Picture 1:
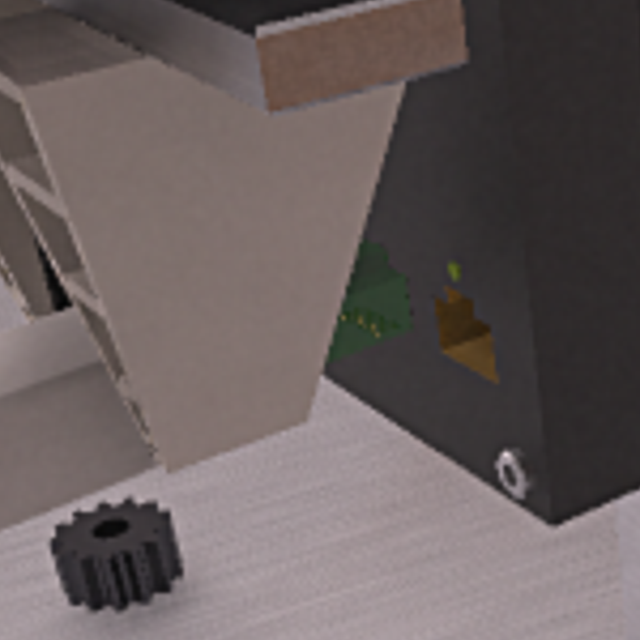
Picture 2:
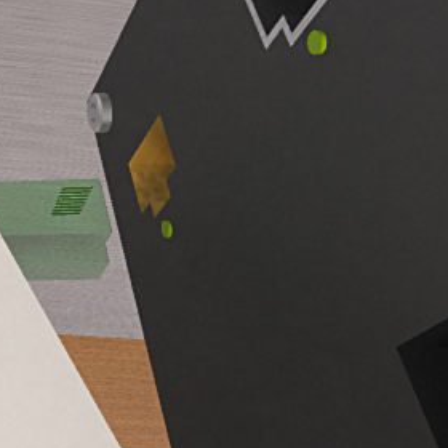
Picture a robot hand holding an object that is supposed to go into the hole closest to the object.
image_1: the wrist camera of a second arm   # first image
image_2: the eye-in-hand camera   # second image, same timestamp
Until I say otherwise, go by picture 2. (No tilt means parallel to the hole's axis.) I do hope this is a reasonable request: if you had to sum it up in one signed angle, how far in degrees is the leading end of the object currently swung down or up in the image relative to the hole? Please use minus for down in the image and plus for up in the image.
+2°
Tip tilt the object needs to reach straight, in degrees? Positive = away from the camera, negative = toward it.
+3°
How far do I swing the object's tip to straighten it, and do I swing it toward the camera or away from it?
3°, away from the camera
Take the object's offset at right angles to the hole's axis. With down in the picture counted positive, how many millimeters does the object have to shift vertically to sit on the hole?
-7.3 mm
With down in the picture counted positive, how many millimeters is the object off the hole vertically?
7.3 mm
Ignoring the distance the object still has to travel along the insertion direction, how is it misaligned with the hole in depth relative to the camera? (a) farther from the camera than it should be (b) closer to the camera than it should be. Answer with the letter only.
b
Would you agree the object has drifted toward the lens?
Yes
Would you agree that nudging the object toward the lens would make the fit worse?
Yes
